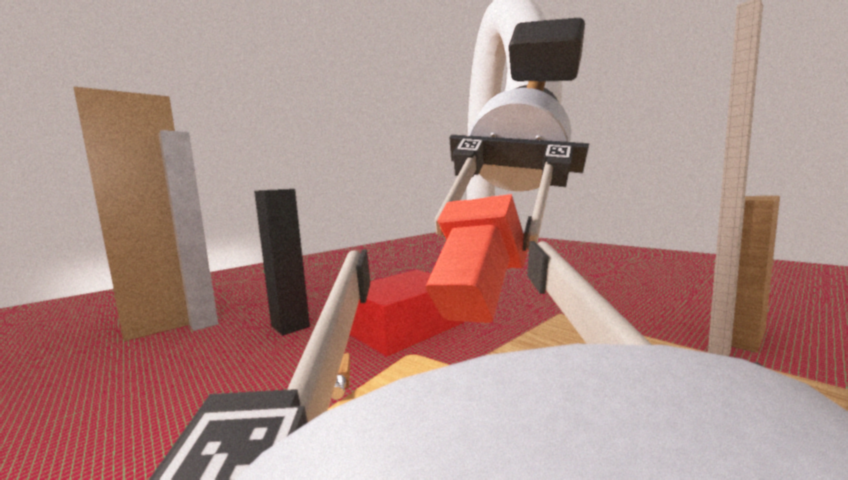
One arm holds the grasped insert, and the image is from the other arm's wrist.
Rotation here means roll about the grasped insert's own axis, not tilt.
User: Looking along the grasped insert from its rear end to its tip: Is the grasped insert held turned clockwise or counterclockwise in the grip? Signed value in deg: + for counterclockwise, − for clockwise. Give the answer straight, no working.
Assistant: -17
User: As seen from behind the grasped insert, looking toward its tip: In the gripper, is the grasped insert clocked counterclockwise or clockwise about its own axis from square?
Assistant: clockwise
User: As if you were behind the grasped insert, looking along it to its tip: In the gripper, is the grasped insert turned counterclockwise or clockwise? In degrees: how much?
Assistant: clockwise, 17 degrees
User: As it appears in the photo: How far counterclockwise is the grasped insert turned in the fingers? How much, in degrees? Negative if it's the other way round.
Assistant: 17
